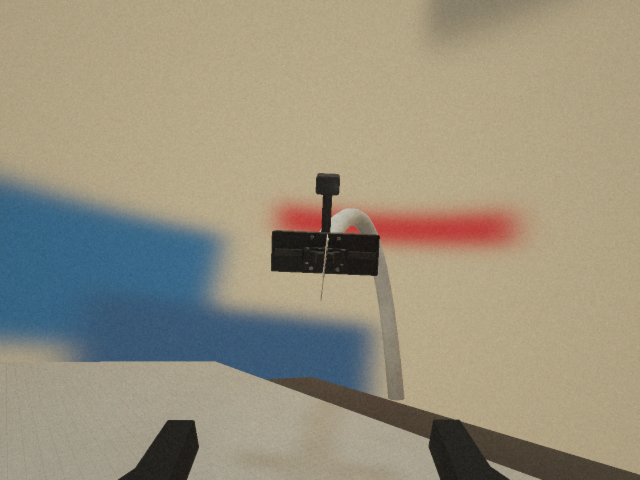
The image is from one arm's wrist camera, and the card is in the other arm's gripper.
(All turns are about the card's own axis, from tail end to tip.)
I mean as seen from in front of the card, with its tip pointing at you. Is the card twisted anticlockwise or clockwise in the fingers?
clockwise
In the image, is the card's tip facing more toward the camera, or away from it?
toward
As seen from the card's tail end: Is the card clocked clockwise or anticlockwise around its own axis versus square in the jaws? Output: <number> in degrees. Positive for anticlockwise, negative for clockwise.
4
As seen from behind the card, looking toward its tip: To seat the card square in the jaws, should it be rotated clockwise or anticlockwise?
clockwise
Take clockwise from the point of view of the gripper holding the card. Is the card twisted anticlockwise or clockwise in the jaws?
anticlockwise
